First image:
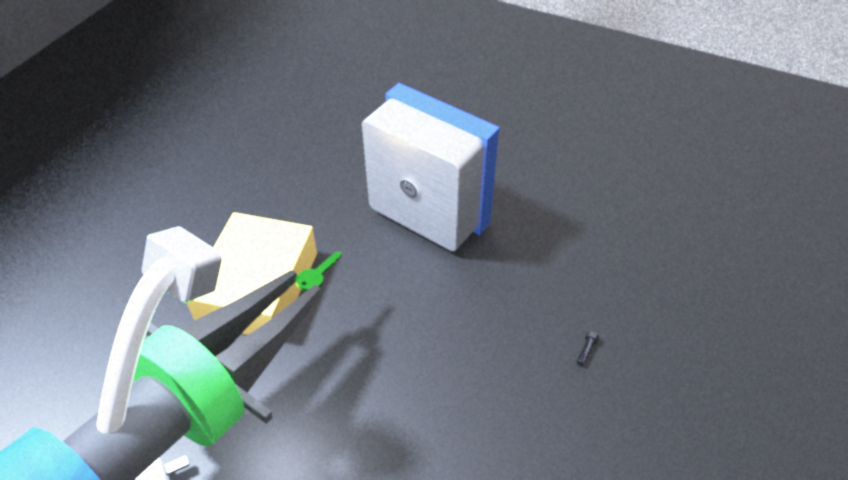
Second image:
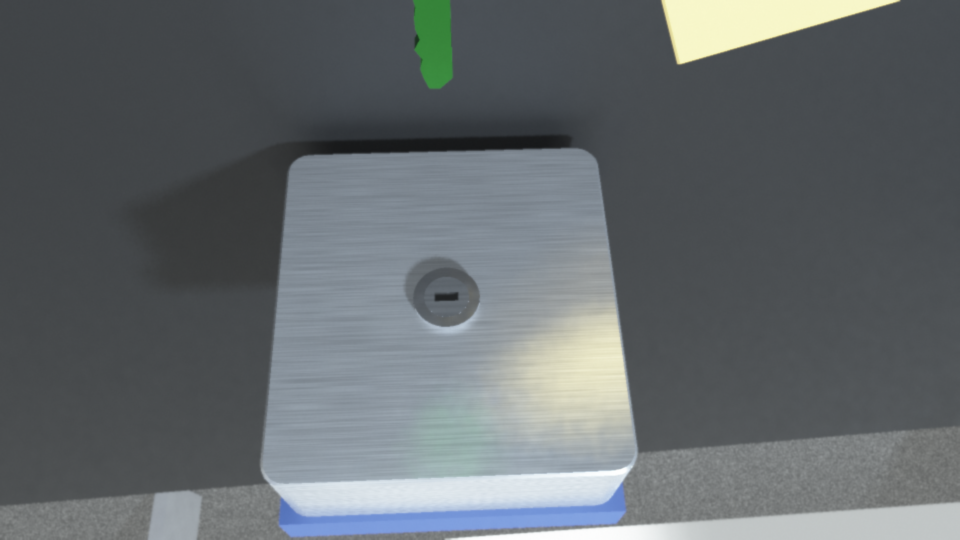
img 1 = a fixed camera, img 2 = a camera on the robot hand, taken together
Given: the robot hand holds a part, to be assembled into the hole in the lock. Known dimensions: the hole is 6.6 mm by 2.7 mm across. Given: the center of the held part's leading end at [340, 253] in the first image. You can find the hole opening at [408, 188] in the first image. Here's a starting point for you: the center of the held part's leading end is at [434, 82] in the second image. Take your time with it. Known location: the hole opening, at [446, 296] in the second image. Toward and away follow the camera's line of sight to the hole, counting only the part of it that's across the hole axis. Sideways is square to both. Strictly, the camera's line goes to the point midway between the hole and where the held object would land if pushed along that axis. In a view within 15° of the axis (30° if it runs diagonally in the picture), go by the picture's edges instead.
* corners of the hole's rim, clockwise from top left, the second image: [434, 292], [458, 291], [458, 300], [434, 301]
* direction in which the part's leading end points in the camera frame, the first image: [0.58, -0.55, 0.60]

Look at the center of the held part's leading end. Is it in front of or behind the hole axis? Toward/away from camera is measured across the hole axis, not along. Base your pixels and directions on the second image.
in front

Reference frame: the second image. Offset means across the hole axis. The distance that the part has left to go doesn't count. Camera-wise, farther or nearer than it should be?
Nearer
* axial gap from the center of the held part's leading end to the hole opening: 86.3 mm
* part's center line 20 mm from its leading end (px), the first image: [323, 268]

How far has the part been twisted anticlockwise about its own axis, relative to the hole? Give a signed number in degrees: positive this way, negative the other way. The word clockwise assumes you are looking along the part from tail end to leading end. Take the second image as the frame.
-2
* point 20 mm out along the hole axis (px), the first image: [394, 203]

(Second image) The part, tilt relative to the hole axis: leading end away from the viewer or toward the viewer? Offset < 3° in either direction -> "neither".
away

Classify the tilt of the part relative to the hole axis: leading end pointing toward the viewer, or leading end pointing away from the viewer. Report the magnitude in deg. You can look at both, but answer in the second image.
5° away
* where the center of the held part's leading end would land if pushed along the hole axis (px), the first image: [408, 188]
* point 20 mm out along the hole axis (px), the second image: [444, 261]
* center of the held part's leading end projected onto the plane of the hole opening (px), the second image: [446, 298]
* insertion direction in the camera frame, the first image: [0.58, -0.61, 0.53]
